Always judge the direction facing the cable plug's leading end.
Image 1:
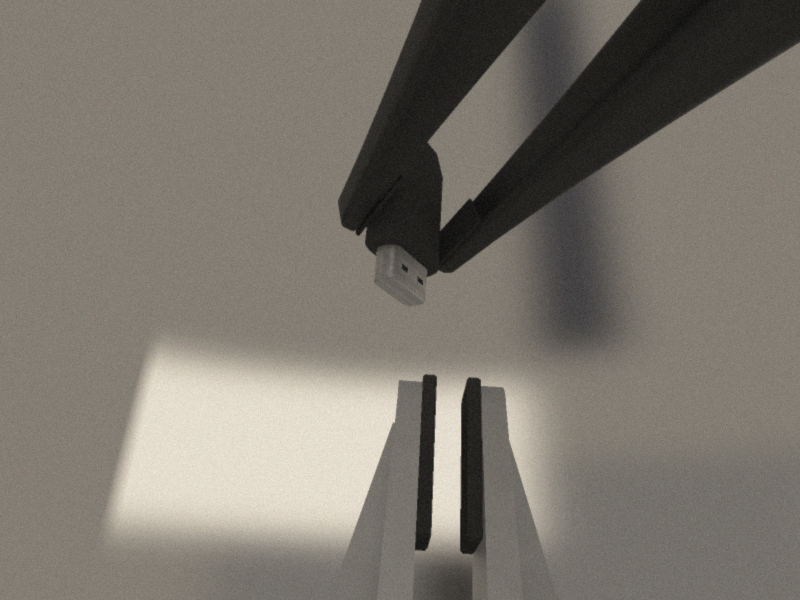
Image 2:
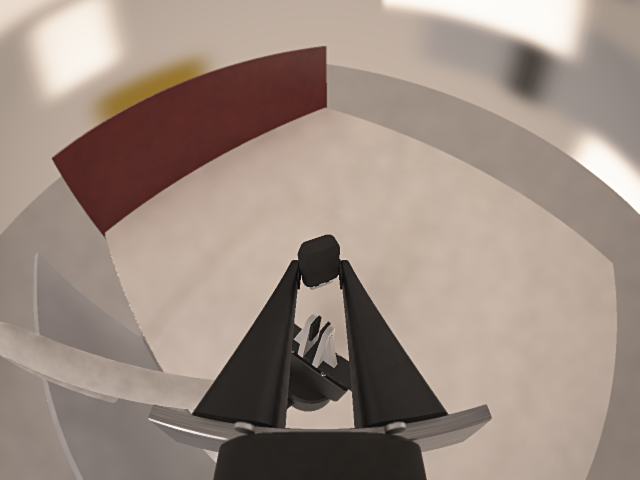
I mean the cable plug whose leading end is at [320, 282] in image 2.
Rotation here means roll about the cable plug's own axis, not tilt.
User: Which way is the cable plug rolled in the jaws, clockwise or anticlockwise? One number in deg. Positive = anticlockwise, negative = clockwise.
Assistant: -21.6
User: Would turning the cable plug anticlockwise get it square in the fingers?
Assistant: Yes
